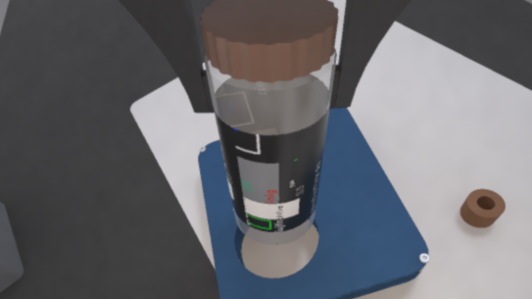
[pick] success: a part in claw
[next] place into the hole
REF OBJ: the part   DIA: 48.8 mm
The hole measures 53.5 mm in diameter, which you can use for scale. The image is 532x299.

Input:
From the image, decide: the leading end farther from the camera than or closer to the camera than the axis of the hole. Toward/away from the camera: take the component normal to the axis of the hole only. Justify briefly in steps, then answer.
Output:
Leading end at [274, 212], hole at [275, 235]
Gap along the axis ≈ 9.1 mm
Pushed straight in, it lands at [277, 218]
Its miss has a component of 14.7 px farther from the camera
Scale that way ≈ 1.41 px/mm
Offset = 14.7 / 1.41 = 10.4 mm
Answer: farther
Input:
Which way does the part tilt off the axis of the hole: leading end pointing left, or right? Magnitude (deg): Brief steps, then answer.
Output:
Leading end at [274, 212]
50 mm back along its center line: [272, 152]
If it were straight, that would be at [255, 163]
The difference has a component of 20.6 px right
At about 2.04 px/mm, that's 20.6 / 2.04 = 10.1 mm
Its rear end leans asin(10.1 / 50) = 12° that way, so its leading end points left
Answer: left, 12°
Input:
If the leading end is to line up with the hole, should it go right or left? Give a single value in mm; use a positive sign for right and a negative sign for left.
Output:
-5.2
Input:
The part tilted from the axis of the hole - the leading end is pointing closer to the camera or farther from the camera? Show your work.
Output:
Leading end at [274, 212]
50 mm back along its center line: [272, 152]
If it were straight, that would be at [255, 163]
The difference has a component of 5.7 px farther from the camera
At about 1.58 px/mm, that's 5.7 / 1.58 = 3.6 mm
Its rear end leans asin(3.6 / 50) = 4° that way, so its leading end points closer to the camera
Answer: closer
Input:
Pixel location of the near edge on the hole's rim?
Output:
[291, 274]
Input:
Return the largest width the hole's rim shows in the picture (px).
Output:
86 px
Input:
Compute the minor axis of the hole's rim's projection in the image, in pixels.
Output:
77 px
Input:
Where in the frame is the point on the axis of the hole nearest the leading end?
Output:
[272, 229]
